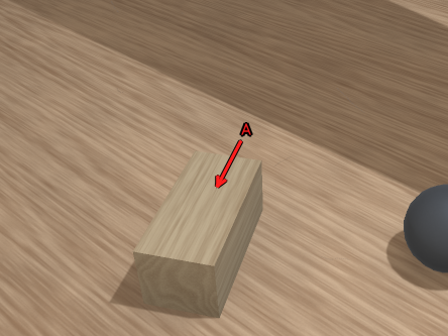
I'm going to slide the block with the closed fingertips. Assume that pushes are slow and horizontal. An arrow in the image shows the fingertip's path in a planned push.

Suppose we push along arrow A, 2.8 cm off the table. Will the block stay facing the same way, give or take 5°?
Yes
